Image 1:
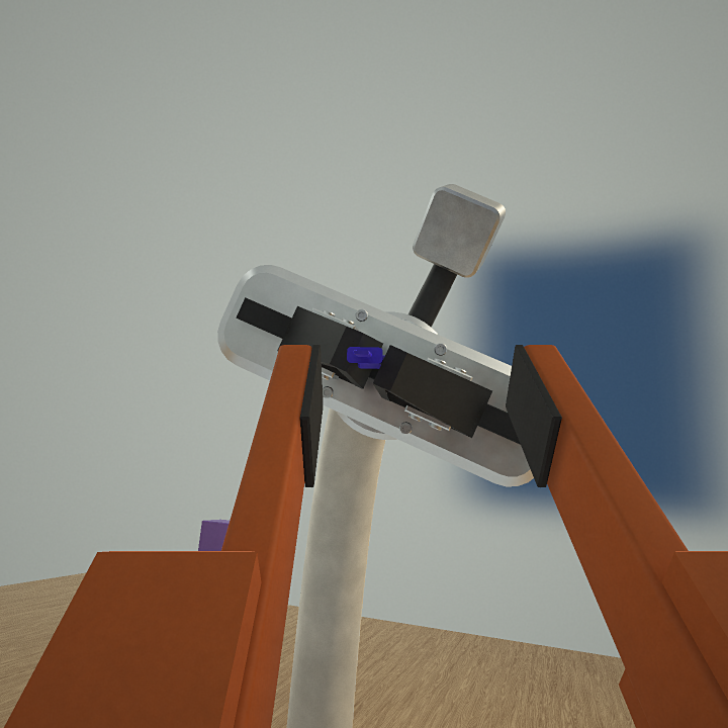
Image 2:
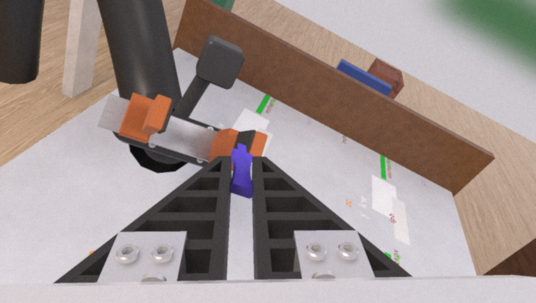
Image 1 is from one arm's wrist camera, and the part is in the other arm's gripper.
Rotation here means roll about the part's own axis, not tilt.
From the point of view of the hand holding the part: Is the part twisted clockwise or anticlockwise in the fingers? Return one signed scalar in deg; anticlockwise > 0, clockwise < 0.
-22.2
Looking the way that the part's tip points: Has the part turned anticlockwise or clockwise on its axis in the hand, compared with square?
clockwise
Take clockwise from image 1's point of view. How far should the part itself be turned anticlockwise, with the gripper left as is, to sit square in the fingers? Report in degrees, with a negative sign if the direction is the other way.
-22.2
